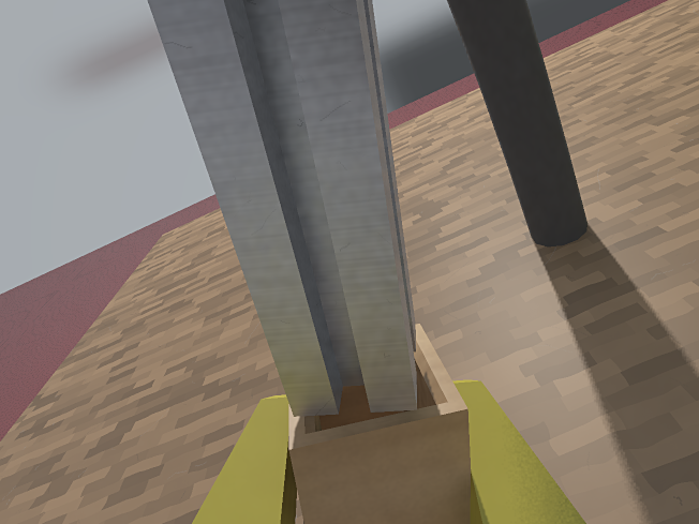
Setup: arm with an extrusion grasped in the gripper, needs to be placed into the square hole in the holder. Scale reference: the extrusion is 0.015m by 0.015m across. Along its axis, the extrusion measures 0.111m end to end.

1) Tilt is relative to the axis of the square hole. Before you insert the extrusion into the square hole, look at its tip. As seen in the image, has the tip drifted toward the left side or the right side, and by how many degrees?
The right side, 3.7 degrees
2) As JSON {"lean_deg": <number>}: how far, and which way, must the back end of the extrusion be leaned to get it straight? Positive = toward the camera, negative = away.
{"lean_deg": -10.5}
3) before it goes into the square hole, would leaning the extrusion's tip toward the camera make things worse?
no
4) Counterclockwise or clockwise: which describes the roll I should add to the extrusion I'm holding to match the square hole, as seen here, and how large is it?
Counterclockwise, 15.5°.
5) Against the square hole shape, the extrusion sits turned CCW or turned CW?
CW
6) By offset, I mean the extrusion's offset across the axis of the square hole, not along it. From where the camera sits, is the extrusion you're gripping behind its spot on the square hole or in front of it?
In front
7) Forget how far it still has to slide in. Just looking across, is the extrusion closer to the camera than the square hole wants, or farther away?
closer
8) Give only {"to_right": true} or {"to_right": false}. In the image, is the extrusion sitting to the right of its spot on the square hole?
{"to_right": false}
